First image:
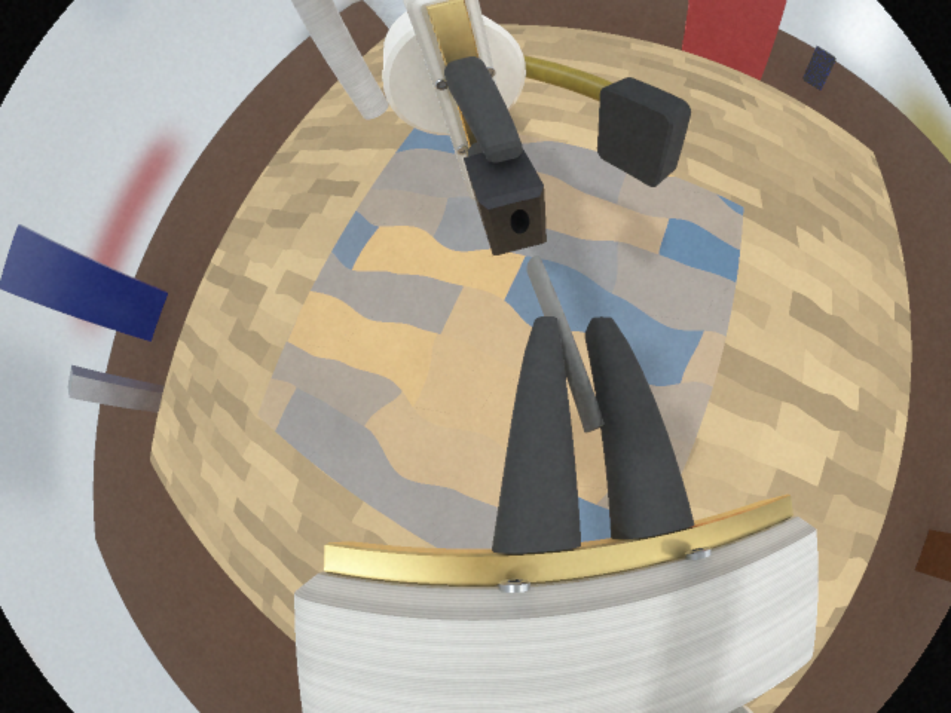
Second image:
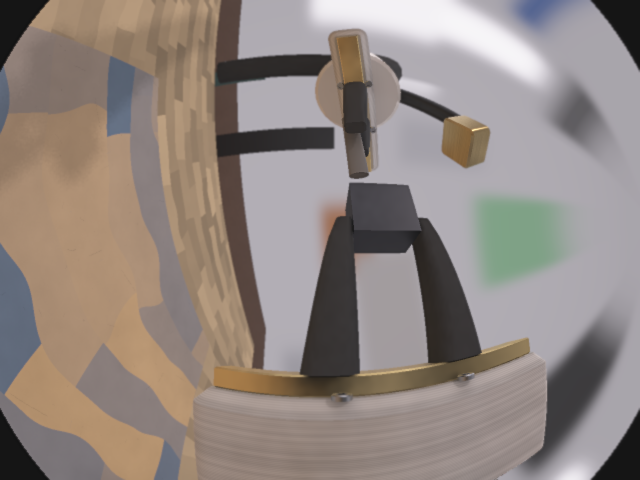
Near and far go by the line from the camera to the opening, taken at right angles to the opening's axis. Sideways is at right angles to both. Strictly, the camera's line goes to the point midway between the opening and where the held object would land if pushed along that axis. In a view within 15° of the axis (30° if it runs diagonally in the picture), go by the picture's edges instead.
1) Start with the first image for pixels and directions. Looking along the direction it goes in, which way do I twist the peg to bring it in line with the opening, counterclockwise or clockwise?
Twist it 11° counterclockwise.

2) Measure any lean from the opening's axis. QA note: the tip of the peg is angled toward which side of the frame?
Left

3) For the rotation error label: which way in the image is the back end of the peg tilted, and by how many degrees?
Right, 2°

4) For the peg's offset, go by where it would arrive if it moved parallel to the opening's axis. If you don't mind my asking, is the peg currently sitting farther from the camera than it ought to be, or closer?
farther

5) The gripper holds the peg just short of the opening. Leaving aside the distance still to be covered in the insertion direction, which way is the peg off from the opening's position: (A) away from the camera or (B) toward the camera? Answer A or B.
A

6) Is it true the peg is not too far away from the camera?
No
